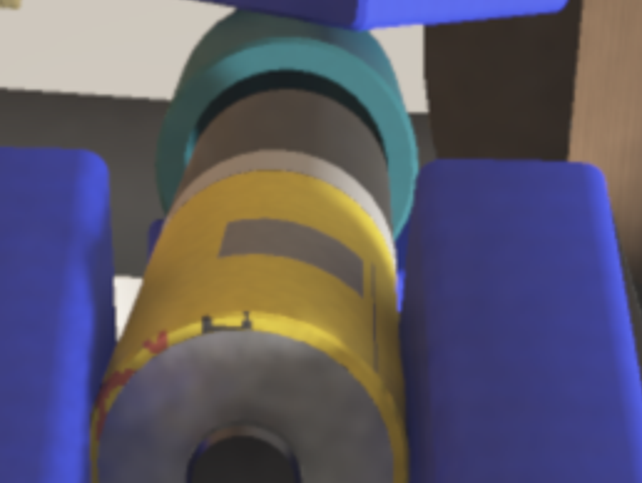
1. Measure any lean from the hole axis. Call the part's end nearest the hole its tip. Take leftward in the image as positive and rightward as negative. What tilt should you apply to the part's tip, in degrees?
2°
